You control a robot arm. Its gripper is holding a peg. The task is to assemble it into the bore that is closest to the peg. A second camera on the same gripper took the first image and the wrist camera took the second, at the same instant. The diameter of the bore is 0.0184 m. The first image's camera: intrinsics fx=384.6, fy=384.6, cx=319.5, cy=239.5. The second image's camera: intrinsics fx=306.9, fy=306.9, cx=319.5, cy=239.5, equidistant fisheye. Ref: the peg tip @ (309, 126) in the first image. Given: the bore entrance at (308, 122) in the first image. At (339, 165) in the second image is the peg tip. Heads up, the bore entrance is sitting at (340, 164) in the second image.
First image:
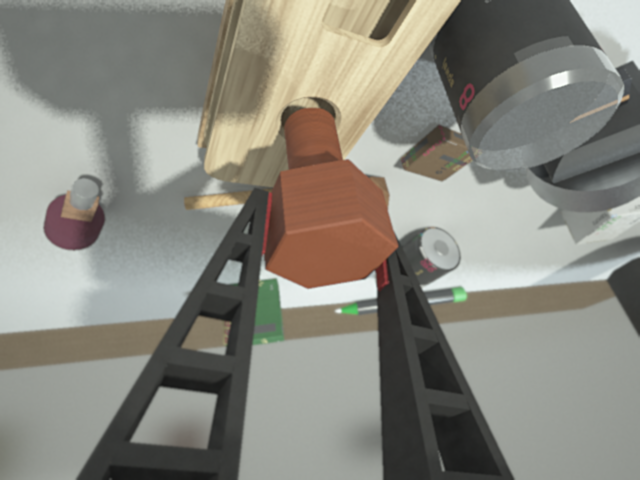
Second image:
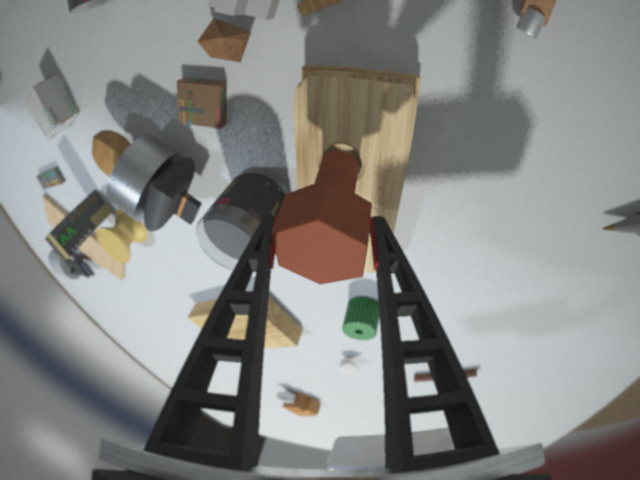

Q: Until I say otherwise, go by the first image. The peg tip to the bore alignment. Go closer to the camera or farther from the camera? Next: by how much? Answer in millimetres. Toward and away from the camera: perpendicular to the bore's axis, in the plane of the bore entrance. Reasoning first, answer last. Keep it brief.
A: The first image: leading end at (309, 126), bore at (308, 122)
The second image: leading end at (339, 165), bore at (340, 164)
Let g be the gap along the axis, d the offset away from the first image's camera, and s the offset to the right in the first image
s ≈ 0.1 mm
In the first image it looks 1.4 mm out along the axis: 0.74 g + 0.68 d = 1.4
In the second image it looks 0.6 mm out along the axis: 0.5 g - 0.62 d + 0.61 s = 0.6
Solving: g = 1.5 mm, d = 0.4 mm
Answer: 0.4 mm closer
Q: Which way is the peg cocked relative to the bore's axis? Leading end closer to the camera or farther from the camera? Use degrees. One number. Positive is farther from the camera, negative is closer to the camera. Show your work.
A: Leading end at (309, 126)
50 mm back along its center line: (331, 258)
If it were straight, that would be at (332, 269)
The difference has a component of 9.4 px closer to the camera
At about 1.41 px/mm, that's 9.4 / 1.41 = 6.7 mm
Its rear end leans asin(6.7 / 50) = 8° that way, so its leading end points farther from the camera
Answer: 8
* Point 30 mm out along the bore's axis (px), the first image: (321, 200)
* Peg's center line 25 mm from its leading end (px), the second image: (331, 203)
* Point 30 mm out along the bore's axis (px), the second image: (325, 202)
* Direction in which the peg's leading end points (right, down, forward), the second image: [0.18, -0.75, 0.64]
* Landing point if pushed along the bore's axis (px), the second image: (340, 163)
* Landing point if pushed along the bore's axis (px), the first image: (309, 122)
